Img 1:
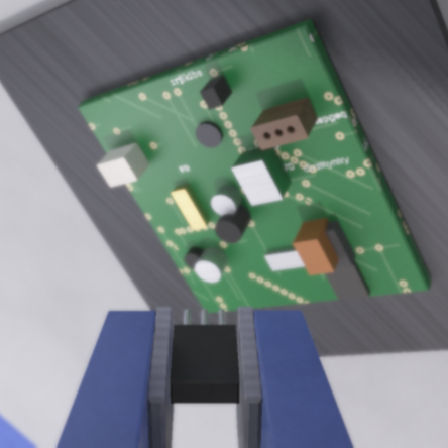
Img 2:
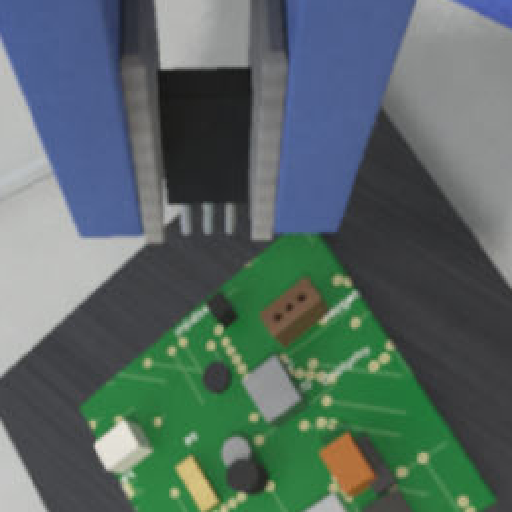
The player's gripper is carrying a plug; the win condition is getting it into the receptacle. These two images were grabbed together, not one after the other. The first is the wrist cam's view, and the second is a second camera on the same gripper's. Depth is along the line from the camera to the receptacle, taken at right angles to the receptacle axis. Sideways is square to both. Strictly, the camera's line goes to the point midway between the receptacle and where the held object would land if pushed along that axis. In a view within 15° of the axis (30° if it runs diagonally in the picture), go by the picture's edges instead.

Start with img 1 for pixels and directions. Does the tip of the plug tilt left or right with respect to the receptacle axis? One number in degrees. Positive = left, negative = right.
+15
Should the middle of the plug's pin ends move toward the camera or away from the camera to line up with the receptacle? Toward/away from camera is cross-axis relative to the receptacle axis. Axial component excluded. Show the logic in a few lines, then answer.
Img 1: tip at [204, 311], receptacle at [278, 133]
Img 2: tip at [208, 231], receptacle at [289, 306]
Let g be the gap along the axis, d the offset away from img 1's camera, and s the offset to the right in img 1
s ≈ 4.4 mm
In img 1 it looks 27.9 mm out along the axis: 0.61 g + 0.8 d - 0.02 s = 27.9
In img 2 it looks 12.6 mm out along the axis: 0.44 g - 0.47 d - 0.76 s = 12.6
Solving: g = 40.6 mm, d = 4.1 mm
=> toward
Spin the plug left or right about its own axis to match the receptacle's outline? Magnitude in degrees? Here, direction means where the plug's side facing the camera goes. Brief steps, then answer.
Across its tip, its midline runs from [184, 311] to [225, 311]
Matched to the receptacle, that would run from [186, 319] to [223, 303]
So it's rolled about 27° right
=> left, 27°
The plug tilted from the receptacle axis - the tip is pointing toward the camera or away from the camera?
away
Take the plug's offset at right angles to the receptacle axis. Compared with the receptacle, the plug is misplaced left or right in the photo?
Right
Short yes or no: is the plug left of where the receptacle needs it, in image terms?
No
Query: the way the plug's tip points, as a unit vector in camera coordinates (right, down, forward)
[0.00, -0.38, 0.92]
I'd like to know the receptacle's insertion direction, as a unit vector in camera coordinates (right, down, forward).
[0.40, -0.56, 0.73]
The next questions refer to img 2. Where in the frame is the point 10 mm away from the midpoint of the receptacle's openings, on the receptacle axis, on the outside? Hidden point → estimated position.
[270, 285]
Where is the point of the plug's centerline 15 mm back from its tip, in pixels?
[205, 114]
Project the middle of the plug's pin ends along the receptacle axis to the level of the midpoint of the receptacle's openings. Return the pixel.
[305, 336]
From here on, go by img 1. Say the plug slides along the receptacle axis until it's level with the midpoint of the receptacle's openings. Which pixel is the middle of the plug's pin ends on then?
[290, 160]
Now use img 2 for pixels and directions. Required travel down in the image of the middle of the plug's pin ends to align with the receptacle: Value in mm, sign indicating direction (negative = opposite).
-5.4
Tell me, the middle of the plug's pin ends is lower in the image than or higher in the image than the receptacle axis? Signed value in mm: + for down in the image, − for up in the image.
+5.4
